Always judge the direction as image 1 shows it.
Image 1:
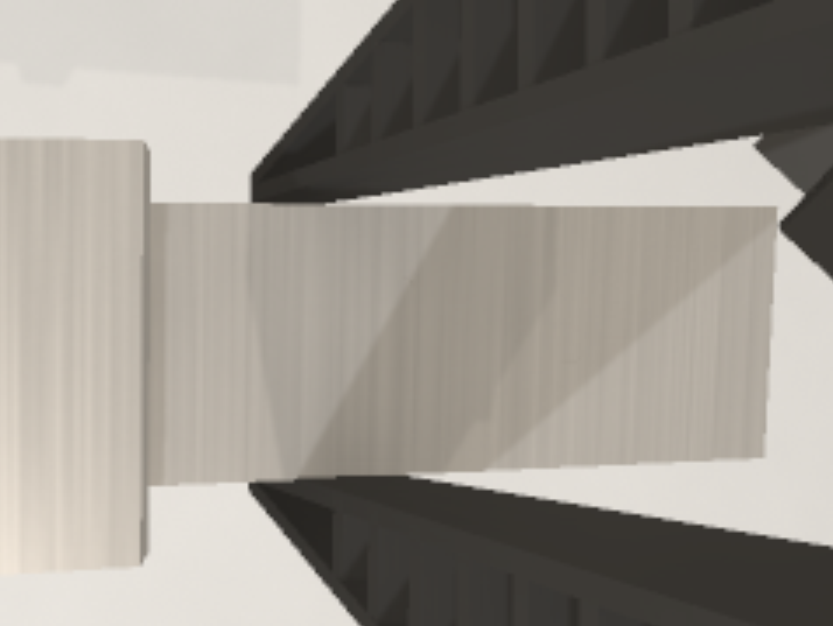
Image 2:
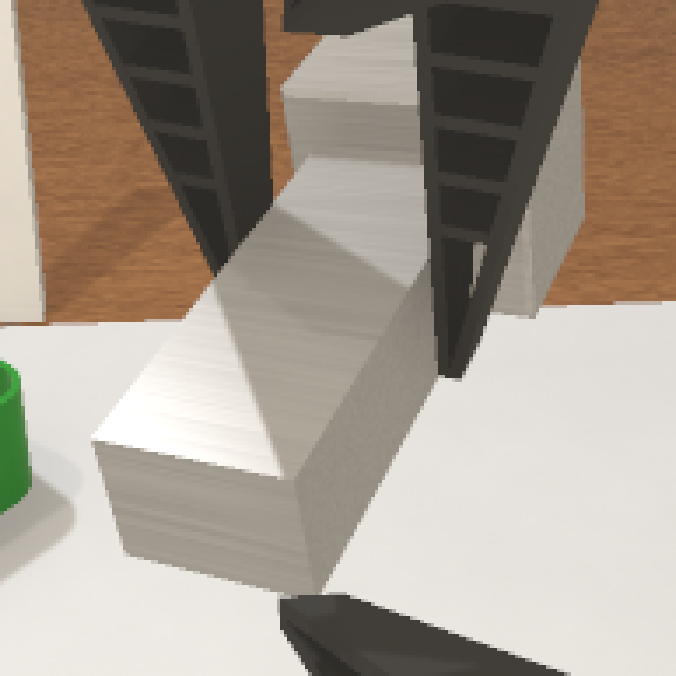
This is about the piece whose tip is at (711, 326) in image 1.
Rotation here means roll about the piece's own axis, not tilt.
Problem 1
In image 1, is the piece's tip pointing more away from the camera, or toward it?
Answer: away

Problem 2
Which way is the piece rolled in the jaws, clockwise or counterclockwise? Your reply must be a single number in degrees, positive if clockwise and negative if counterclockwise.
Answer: 5.0
